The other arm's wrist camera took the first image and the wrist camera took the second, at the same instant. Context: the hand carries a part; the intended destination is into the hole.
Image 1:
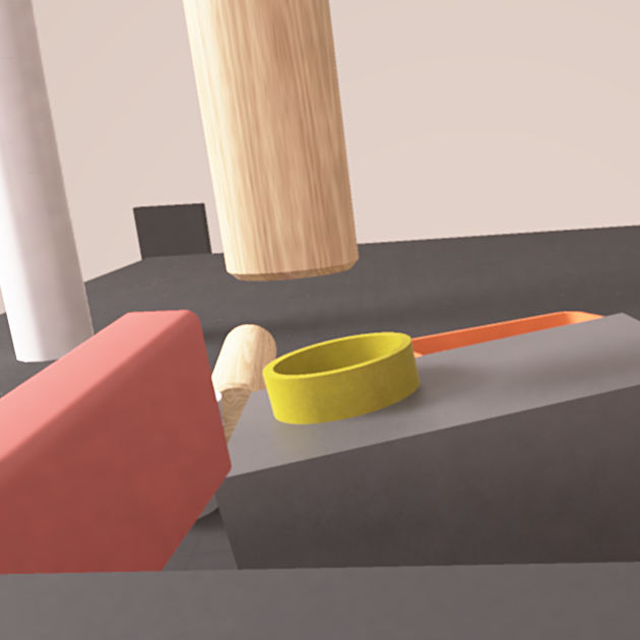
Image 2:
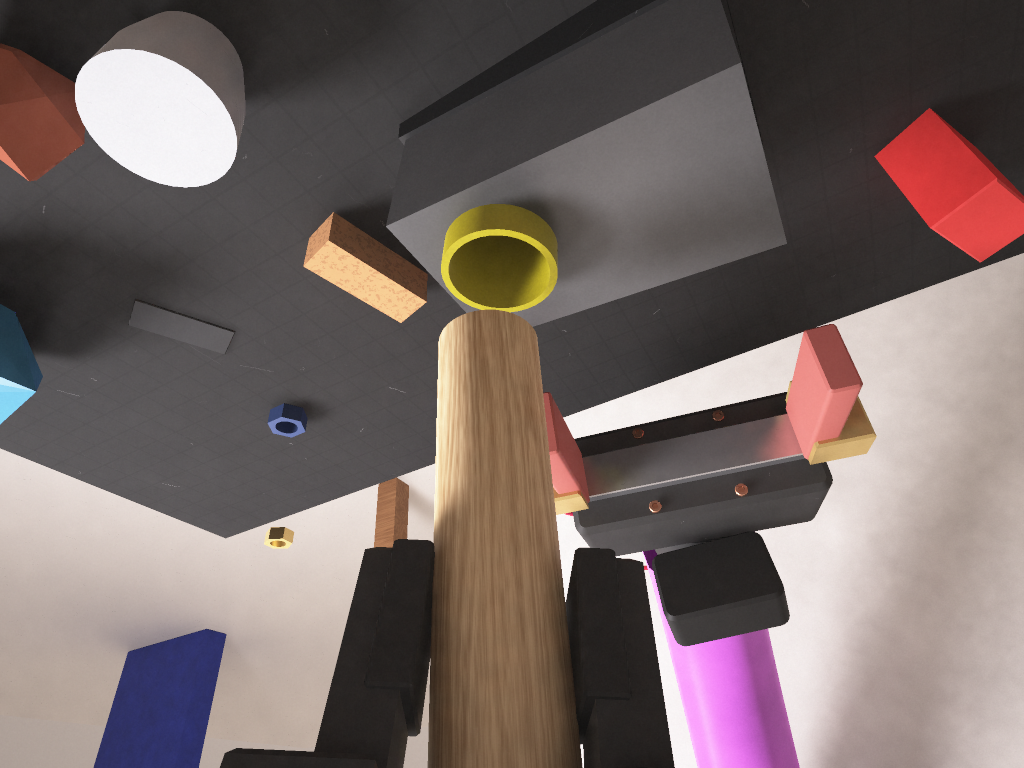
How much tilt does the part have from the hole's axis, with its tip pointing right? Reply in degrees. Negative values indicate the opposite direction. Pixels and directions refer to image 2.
-5
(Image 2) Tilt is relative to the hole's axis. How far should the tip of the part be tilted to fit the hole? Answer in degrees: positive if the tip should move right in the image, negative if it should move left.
+5°
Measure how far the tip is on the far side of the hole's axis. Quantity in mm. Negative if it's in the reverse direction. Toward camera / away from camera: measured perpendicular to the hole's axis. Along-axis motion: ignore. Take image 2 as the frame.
4.9
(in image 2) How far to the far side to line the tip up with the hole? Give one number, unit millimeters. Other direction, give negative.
-4.9
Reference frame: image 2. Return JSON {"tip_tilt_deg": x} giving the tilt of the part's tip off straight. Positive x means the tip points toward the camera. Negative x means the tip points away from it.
{"tip_tilt_deg": -4}
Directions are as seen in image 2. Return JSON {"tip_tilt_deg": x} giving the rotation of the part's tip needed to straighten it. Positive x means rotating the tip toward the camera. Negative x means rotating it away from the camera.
{"tip_tilt_deg": 4}
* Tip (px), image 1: [295, 272]
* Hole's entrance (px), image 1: [337, 354]
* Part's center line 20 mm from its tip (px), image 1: [280, 167]
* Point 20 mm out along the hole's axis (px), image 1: [315, 260]
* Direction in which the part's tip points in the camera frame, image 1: [0.07, 0.96, 0.28]
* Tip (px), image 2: [488, 339]
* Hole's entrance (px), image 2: [499, 274]
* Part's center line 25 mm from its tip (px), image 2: [491, 419]
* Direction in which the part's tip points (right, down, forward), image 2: [-0.05, -0.79, 0.61]
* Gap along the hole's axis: 18.8 mm
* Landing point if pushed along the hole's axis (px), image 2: [492, 286]
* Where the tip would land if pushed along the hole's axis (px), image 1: [317, 361]
